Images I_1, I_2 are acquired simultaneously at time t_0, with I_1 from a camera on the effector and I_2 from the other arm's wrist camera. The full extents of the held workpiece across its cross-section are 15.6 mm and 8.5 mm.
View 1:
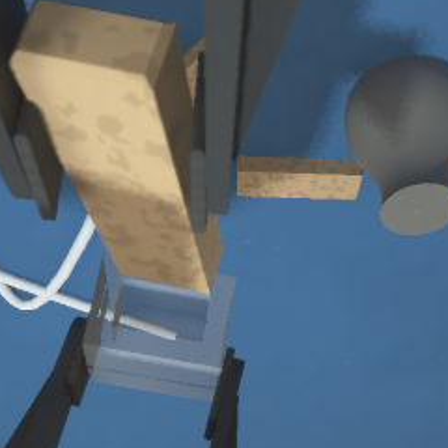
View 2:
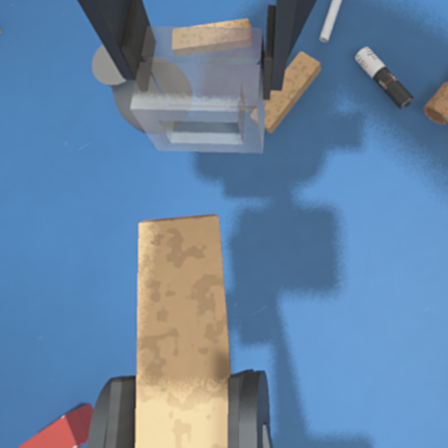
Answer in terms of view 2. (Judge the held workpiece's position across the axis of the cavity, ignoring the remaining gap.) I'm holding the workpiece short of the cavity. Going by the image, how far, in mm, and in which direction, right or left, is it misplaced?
2.0 mm, left
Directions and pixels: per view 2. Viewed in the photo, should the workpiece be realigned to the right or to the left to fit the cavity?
Right
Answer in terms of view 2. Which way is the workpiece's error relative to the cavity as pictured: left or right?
Left
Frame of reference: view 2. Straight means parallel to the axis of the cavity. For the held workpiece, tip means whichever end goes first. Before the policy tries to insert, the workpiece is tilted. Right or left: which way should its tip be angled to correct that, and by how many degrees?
Right, 9 degrees
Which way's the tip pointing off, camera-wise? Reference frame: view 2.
Away from the camera.
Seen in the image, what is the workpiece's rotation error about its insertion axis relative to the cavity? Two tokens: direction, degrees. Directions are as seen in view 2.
clockwise 7
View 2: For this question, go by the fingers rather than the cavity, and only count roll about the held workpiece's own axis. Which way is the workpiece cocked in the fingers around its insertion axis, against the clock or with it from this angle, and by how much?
With the clock, 12°
